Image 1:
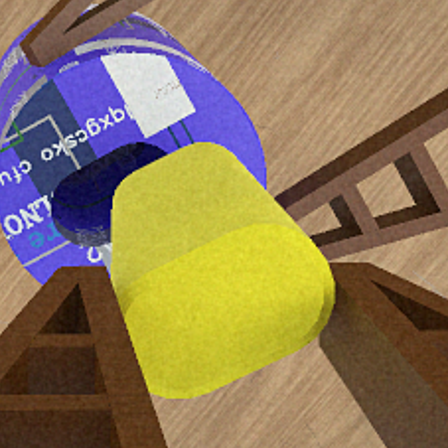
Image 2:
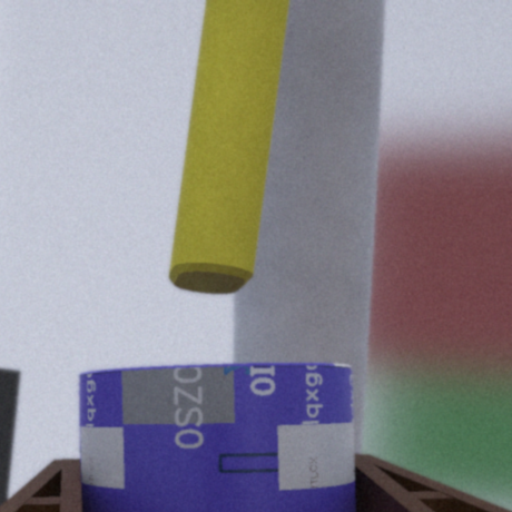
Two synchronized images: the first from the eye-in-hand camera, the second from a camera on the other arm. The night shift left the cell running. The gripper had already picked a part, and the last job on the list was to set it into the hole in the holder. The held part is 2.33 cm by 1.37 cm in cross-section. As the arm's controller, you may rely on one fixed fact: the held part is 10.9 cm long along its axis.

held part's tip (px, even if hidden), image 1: (177, 194)
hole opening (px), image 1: (114, 195)
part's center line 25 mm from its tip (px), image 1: (184, 211)
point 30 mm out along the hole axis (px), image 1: (132, 238)
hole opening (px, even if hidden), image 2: (208, 371)
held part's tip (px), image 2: (208, 283)
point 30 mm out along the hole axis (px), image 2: (204, 212)
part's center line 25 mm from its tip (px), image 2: (226, 145)
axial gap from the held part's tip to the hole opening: 15.2 mm
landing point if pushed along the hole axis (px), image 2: (210, 368)
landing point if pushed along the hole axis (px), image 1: (166, 174)
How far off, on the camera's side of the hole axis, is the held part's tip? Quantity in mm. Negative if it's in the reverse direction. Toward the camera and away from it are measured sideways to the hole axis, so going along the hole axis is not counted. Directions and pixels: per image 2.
10.0
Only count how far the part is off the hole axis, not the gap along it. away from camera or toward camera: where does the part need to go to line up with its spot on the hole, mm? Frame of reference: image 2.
away from camera, 10.0 mm
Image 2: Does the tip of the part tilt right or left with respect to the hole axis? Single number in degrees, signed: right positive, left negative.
-9
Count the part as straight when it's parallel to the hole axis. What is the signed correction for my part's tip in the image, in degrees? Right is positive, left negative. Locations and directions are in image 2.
9°
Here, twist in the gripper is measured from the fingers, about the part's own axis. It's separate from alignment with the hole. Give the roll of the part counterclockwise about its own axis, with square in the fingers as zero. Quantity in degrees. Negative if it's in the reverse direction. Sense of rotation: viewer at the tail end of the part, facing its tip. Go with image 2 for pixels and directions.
27
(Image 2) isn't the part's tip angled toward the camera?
yes
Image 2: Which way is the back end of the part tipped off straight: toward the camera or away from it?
The back end is tipped away from the camera.
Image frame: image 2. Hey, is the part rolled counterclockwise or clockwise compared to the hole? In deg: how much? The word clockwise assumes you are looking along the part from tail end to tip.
2 deg clockwise
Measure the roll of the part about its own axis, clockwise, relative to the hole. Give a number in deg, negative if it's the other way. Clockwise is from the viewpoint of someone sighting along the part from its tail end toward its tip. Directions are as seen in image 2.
2
